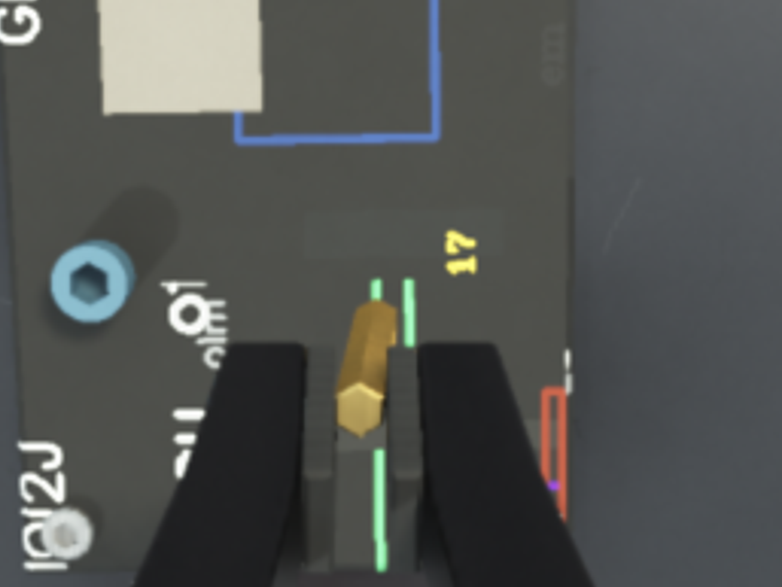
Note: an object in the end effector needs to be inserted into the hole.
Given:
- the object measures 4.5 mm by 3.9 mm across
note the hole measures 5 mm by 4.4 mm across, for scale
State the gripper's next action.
Swing the object's rear end 4° toward the top of the picture, pivoting on its tip. Move the object 33 mm to the left. Then push it straight in.
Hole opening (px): [89, 284]
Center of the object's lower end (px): [376, 320]
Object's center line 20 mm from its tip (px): [367, 368]
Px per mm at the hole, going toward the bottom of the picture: 8.8
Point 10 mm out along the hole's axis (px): [73, 296]
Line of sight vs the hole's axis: 12°
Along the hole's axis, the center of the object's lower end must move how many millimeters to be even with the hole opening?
Hard to tell from nearly end-on: about 11 to 34 mm. A side view would settle it.
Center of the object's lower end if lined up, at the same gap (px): [39, 323]
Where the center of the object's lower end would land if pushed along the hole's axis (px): [379, 280]
